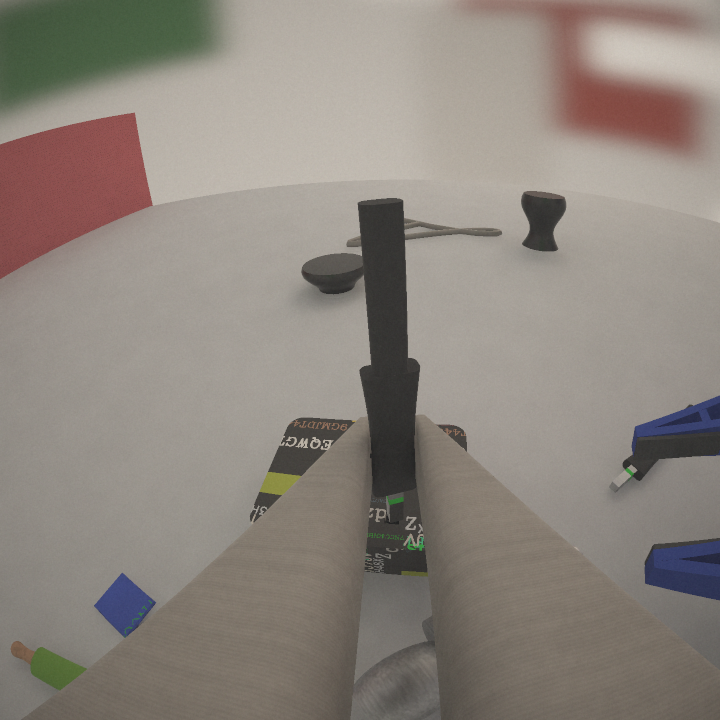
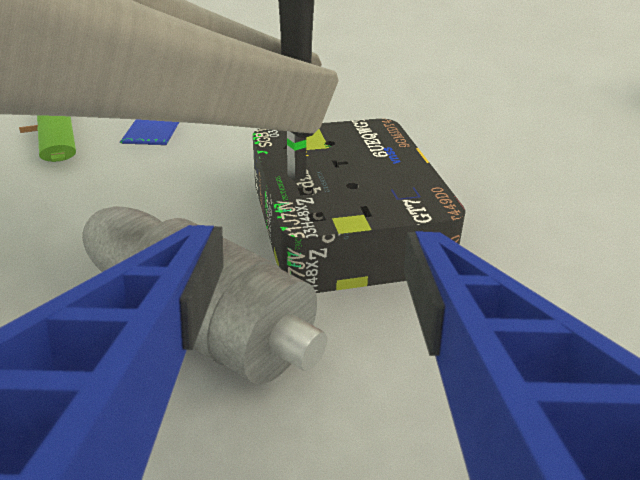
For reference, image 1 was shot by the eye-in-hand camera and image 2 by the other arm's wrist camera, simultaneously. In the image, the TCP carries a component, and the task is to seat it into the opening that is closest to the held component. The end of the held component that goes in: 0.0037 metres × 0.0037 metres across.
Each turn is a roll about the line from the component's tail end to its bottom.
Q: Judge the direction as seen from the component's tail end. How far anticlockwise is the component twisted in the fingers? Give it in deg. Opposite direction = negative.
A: 15
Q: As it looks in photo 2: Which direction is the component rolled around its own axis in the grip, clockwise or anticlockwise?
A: Anticlockwise
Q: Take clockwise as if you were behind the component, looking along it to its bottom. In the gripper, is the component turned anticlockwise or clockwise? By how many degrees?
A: Anticlockwise, 15°
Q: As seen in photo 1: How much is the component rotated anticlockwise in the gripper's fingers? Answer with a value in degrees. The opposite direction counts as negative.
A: 15
